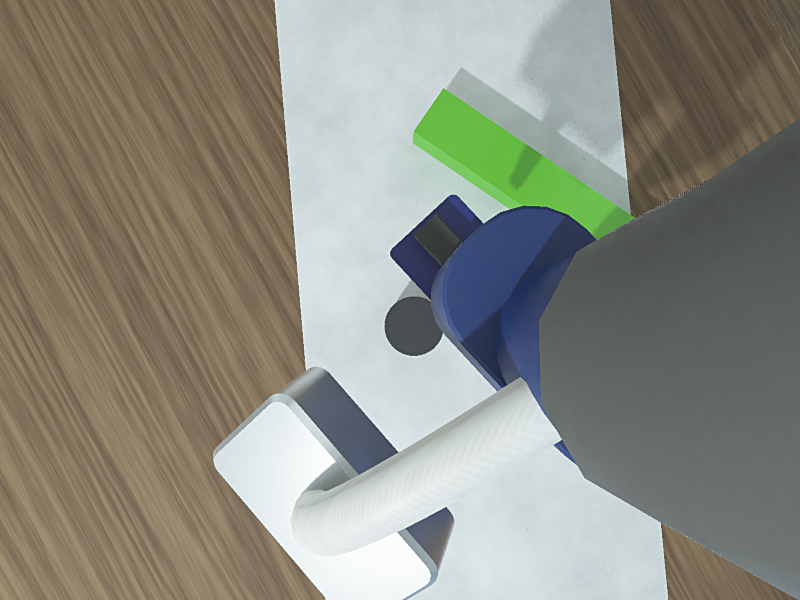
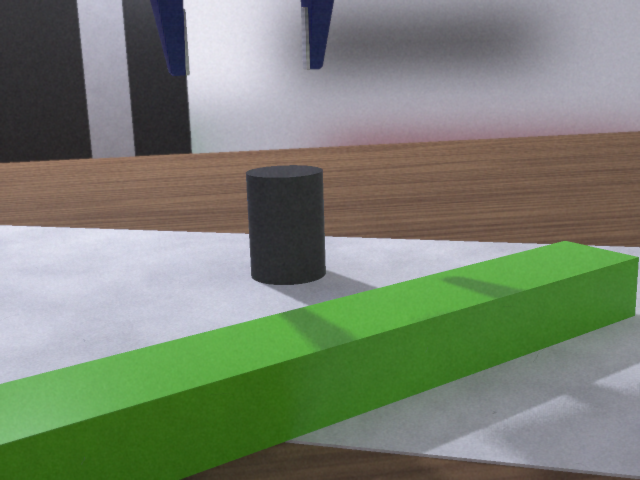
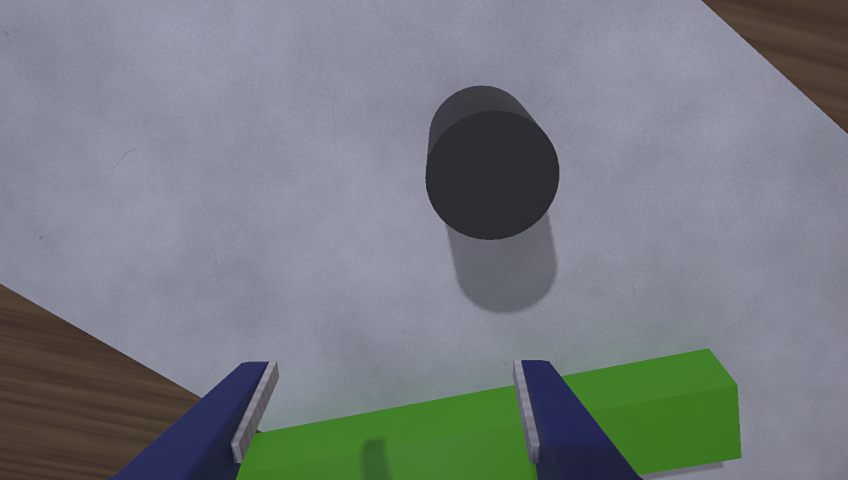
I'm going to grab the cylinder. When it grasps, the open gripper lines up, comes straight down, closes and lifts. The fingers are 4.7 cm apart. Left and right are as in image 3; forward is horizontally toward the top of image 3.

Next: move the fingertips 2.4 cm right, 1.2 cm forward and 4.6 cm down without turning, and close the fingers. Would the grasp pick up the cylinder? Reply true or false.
false

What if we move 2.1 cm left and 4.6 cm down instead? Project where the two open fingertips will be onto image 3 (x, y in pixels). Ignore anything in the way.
(245, 270) and (415, 268)

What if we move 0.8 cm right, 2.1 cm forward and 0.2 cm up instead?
(306, 282) and (564, 280)

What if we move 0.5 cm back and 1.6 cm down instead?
(298, 347) and (503, 346)
